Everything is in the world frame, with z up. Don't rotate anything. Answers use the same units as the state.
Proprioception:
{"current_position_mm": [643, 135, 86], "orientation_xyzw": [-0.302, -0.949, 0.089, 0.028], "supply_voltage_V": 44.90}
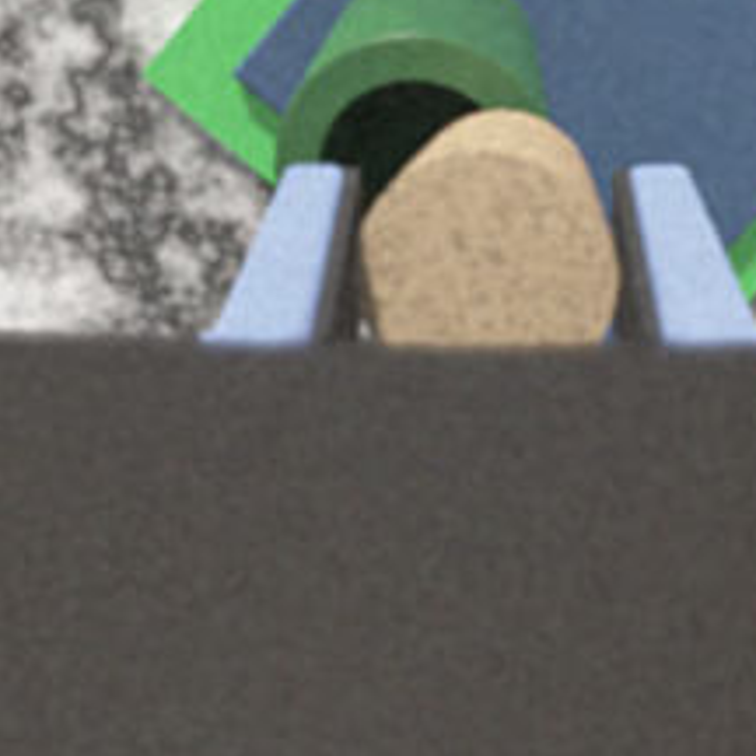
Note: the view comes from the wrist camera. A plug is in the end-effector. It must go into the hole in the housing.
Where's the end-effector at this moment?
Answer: [643, 135, 86]
